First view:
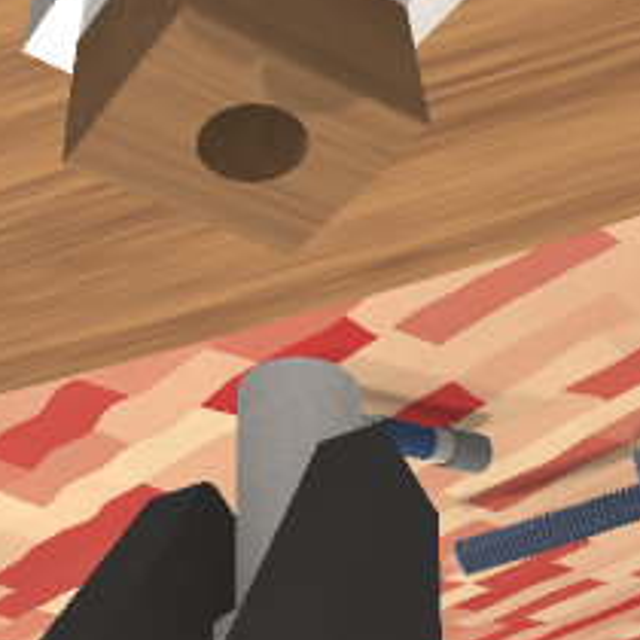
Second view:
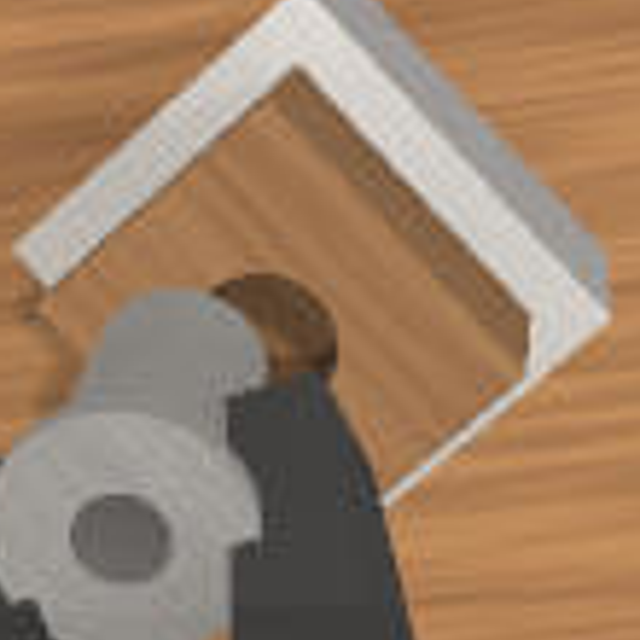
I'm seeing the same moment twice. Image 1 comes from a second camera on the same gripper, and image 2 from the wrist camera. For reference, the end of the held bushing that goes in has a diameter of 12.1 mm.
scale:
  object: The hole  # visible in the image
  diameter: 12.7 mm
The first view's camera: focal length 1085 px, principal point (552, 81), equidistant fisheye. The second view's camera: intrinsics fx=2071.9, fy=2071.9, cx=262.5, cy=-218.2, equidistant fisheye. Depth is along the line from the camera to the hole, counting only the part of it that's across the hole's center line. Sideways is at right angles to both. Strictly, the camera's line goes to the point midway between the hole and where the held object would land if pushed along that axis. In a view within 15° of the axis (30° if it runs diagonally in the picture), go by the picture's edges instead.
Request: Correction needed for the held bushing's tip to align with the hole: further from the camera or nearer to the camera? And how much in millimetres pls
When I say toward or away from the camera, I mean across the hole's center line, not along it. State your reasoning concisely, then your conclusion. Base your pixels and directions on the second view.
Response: The second view: tip at (180, 367), hole at (263, 345)
The first view: tip at (298, 393), hole at (252, 144)
Let g be the gap along the axis, d the offset away from the second view's camera, and s the offset to the right in the second view
s ≈ -4.5 mm
In the second view it looks 4.2 mm out along the axis: 0.3 g + 0.95 d + 0.04 s = 4.2
In the first view it looks 24.6 mm out along the axis: 0.73 g - 0.65 d - 0.22 s = 24.6
Solving: g = 28.4 mm, d = -4.4 mm
Answer: Further, 4.4 mm
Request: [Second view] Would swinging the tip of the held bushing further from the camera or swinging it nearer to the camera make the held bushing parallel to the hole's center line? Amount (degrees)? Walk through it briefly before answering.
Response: If it were straight, the held bushing would be seen about 19° from end-on
It's seen about 23° from end-on
Its tail end leans 23 - 19 = 4° further from the camera, so its tip points nearer to the camera
Answer: Further, 4 degrees
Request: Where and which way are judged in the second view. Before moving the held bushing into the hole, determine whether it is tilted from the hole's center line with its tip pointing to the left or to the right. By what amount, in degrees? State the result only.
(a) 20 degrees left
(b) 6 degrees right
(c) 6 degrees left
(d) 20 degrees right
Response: c
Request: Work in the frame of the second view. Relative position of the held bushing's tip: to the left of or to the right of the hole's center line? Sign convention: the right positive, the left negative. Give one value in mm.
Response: -4.5
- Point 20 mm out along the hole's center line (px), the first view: (261, 292)
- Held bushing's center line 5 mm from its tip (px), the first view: (299, 435)
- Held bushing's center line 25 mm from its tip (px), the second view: (128, 519)
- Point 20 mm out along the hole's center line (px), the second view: (224, 414)
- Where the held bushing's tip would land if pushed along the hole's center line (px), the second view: (243, 275)
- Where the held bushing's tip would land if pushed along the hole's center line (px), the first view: (278, 176)
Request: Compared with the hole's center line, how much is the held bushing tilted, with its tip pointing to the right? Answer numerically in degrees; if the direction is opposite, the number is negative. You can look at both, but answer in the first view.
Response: +4
